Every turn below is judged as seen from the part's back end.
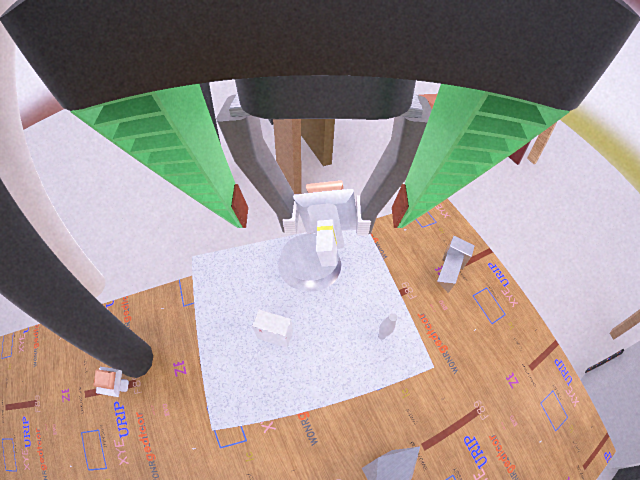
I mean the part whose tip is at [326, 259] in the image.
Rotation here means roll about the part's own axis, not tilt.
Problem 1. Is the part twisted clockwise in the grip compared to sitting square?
yes
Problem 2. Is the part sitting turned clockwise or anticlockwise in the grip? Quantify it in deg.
10° clockwise
